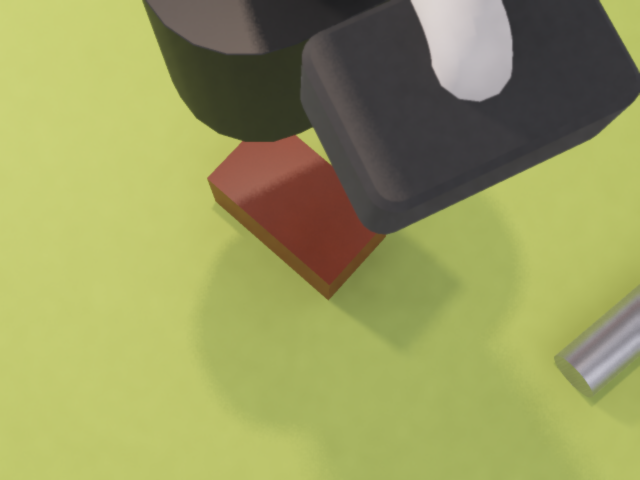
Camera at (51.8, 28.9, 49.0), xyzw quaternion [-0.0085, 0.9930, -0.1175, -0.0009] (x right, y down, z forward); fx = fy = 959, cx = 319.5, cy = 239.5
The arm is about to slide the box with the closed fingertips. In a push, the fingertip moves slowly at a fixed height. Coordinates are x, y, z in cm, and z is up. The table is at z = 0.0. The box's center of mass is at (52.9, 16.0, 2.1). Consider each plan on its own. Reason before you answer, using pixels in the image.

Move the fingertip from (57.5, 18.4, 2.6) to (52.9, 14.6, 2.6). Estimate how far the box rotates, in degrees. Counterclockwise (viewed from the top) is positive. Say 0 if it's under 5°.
Center of mass: (299, 208)
Path: (206, 251) to (300, 179)
Looking along the push, its line passes 1.1 cm left of the center of mass.
Pushing on the left turns it clockwise.
Answer: -41

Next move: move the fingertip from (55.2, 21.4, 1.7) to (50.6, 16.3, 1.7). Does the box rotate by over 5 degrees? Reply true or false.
Center of mass: (299, 208)
Path: (251, 313) to (345, 215)
Looking along the push, its line passes 1.9 cm right of the center of mass.
Pushing on the right turns it counterclockwise.
Answer: true

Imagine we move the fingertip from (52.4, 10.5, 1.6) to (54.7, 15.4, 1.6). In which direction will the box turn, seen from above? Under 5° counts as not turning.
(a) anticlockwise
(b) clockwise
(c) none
Center of mass: (299, 208)
Path: (312, 109) to (264, 199)
Looking along the push, its line passes 1.9 cm right of the center of mass.
Pushing on the right turns it counterclockwise.
Answer: a
